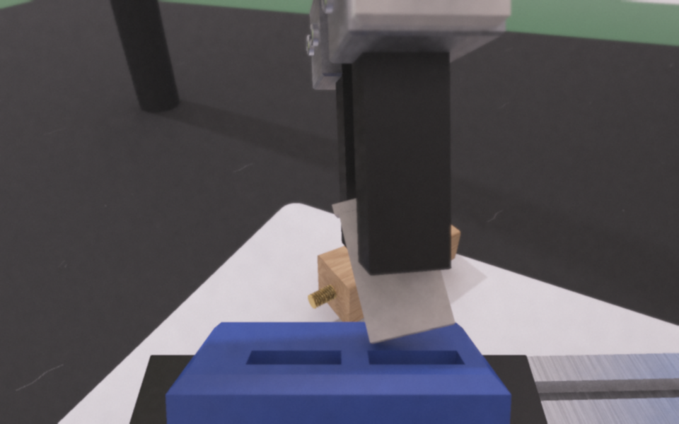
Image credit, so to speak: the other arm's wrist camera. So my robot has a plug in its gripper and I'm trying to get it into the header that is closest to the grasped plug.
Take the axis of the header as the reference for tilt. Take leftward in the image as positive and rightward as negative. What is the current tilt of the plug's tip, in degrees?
-16°

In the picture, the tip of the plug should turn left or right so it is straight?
left

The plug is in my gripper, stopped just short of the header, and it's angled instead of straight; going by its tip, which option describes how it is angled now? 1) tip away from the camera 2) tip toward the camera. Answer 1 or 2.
2

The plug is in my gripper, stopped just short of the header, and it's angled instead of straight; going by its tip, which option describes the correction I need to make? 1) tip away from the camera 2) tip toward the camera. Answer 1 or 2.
1

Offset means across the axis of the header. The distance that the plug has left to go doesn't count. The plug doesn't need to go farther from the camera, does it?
No, it doesn't.

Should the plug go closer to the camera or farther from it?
Closer
